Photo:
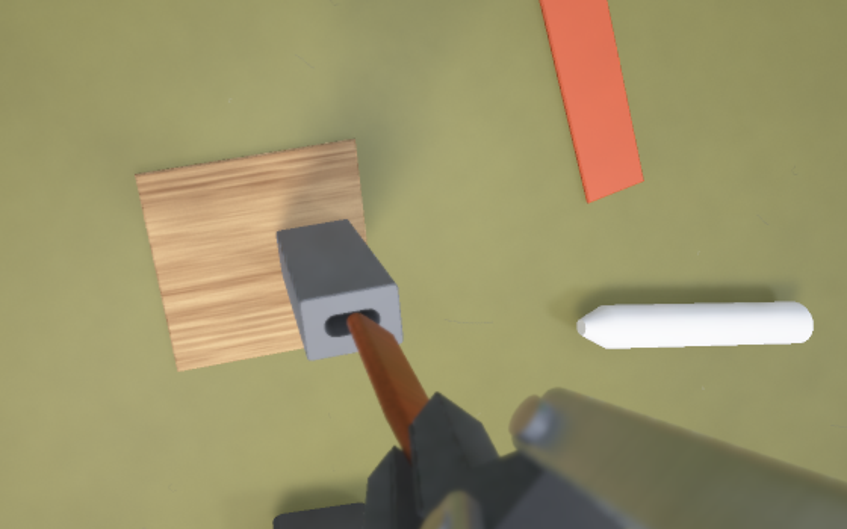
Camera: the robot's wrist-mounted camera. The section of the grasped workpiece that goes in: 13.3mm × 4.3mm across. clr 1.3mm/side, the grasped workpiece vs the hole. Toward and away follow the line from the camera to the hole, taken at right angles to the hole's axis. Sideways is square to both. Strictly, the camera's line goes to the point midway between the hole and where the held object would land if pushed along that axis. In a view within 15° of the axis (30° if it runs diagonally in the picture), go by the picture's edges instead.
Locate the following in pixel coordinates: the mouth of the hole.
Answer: (352, 323)
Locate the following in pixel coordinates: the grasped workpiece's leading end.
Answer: (367, 323)
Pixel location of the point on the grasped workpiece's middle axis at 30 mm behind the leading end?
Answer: (398, 387)
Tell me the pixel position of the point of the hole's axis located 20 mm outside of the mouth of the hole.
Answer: (369, 357)
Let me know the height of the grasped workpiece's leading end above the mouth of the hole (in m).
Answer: 0.0199 m
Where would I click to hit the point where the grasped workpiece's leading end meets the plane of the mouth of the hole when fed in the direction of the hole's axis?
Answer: (350, 292)
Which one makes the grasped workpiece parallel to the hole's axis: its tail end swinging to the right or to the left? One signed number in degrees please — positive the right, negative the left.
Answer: 1
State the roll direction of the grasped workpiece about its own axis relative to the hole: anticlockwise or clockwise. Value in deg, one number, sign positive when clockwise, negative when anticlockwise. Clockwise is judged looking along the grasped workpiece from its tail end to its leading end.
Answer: 43
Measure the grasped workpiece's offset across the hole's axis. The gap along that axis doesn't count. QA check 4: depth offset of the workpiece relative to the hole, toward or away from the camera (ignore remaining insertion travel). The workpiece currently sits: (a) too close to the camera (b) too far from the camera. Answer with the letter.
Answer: a
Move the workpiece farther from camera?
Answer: Yes
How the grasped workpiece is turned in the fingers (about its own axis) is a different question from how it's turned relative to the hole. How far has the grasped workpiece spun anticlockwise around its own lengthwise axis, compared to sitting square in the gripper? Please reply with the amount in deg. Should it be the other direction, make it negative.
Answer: 0
